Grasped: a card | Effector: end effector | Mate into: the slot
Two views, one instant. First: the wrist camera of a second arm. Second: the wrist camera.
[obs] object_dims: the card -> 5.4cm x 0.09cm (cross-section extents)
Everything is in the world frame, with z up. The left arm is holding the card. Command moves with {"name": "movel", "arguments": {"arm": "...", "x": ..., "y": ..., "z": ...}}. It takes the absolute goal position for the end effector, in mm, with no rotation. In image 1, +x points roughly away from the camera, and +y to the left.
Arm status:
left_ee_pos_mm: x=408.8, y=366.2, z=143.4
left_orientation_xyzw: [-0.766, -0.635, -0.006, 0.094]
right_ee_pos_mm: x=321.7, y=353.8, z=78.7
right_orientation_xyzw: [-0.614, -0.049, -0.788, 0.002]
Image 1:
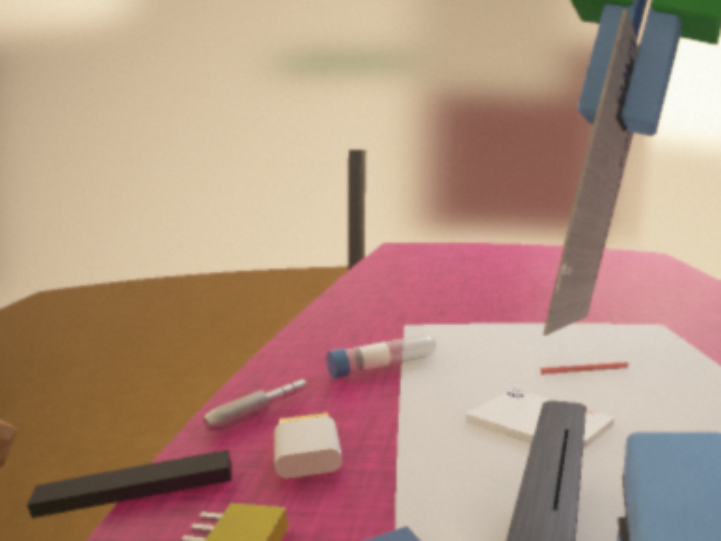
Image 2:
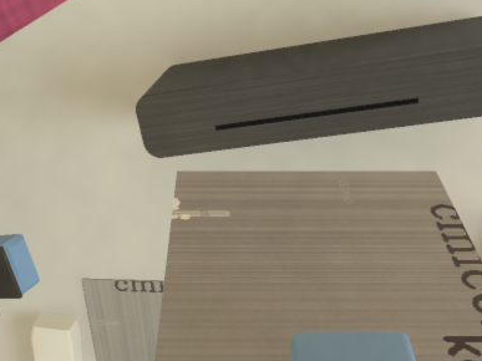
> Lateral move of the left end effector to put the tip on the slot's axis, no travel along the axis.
{"name": "movel", "arguments": {"arm": "left", "x": 409.1, "y": 364.9, "z": 143.4}}

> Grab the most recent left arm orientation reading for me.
[-0.766, -0.635, -0.006, 0.094]

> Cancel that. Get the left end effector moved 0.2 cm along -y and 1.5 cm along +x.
{"name": "movel", "arguments": {"arm": "left", "x": 423.8, "y": 364.2, "z": 143.4}}
